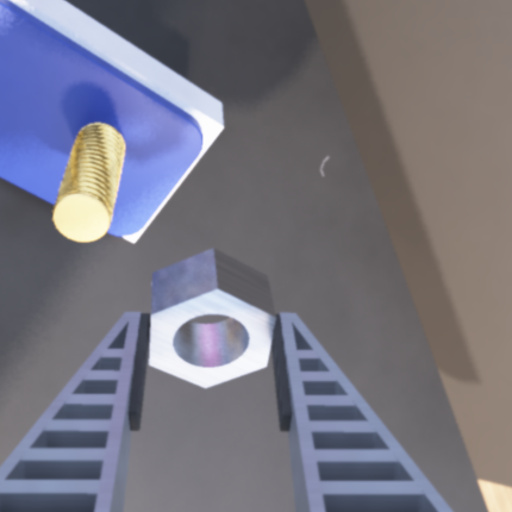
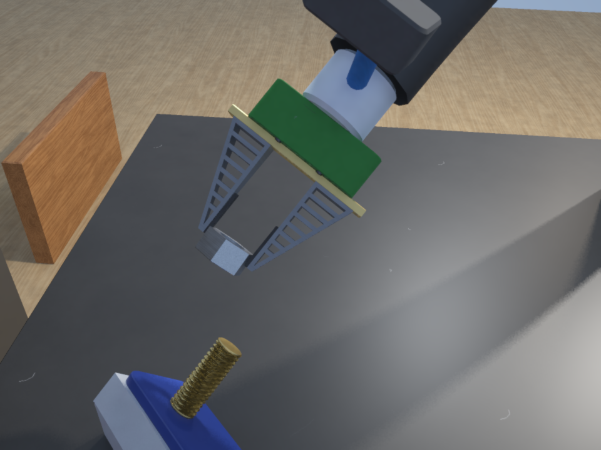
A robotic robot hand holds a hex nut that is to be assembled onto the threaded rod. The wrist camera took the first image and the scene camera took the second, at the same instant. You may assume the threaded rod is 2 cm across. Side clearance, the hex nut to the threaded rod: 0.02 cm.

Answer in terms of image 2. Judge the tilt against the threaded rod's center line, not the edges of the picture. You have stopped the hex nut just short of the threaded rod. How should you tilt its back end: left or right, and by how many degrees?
Right, 2°
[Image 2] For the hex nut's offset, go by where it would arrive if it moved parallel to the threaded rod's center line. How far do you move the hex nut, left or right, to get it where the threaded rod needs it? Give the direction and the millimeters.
41.1 mm right
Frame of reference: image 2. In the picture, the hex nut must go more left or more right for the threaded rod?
More right
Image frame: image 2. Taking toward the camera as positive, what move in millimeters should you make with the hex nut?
4.0 mm
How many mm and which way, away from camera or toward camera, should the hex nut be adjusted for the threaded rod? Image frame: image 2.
4.0 mm toward the camera.
